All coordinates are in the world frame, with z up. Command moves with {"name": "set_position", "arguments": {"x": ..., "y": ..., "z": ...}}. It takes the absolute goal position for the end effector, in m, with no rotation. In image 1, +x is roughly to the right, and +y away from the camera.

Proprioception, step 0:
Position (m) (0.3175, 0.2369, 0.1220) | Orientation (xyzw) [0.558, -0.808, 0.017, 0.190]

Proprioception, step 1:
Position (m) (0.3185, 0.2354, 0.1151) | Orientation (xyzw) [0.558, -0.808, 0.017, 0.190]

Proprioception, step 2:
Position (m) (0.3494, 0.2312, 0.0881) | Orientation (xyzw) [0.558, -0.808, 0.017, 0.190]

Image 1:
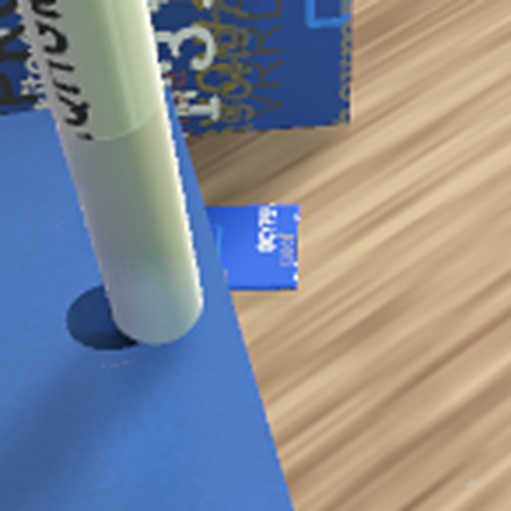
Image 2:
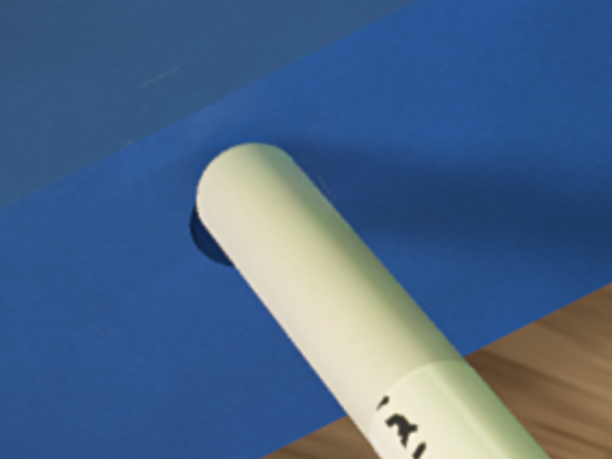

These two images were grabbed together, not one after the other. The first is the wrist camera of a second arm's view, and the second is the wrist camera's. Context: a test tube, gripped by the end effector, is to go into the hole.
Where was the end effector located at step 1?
(0.3185, 0.2354, 0.1151)

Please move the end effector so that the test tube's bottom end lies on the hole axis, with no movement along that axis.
{"name": "set_position", "arguments": {"x": 0.3449, "y": 0.2328, "z": 0.0881}}
